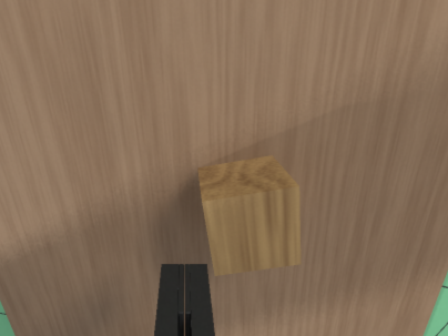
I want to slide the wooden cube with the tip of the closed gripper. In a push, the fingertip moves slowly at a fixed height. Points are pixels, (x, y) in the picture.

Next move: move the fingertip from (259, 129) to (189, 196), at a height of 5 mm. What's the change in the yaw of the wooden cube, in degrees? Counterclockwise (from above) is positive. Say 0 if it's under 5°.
28
